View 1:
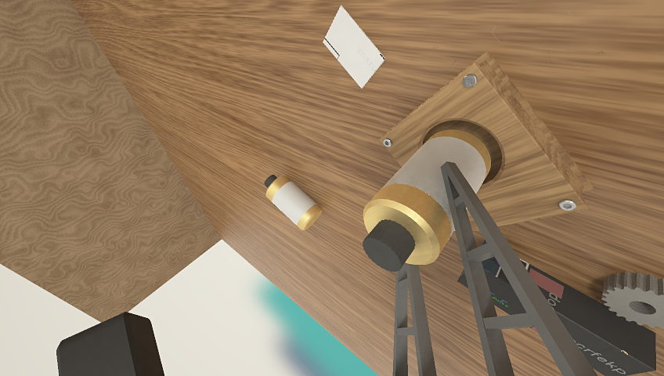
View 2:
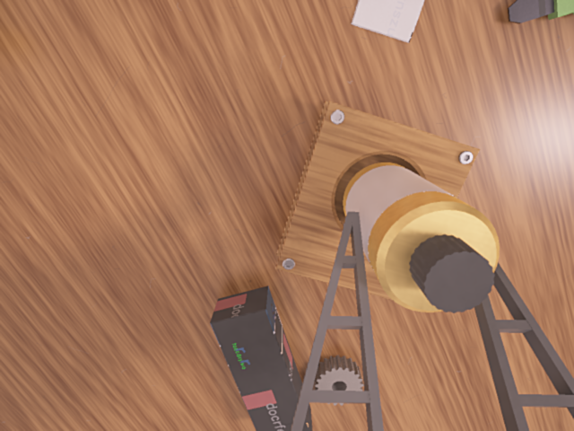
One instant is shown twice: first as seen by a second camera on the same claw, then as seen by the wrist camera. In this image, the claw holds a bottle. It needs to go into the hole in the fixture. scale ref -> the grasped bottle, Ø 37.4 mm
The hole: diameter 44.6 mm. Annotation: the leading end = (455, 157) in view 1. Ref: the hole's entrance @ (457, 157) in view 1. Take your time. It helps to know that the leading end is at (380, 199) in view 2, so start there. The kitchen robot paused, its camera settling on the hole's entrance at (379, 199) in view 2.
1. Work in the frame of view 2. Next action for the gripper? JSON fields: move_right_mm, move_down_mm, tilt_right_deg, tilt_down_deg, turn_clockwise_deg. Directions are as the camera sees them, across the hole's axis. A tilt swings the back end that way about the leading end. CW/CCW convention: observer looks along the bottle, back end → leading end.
{"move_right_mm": 0.0, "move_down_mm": 0.4, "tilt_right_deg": 0, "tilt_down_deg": 0, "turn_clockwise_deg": 0}
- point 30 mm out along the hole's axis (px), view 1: (435, 186)
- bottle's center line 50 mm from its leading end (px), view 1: (415, 210)
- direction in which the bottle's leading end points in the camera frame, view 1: [0.64, -0.56, 0.53]
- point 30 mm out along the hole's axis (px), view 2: (398, 220)
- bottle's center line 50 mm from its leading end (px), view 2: (417, 239)
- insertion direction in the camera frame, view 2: [0.00, -0.32, 0.95]
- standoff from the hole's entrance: 1.1 mm
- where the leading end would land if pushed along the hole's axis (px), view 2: (380, 199)
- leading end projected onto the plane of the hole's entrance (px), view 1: (456, 156)
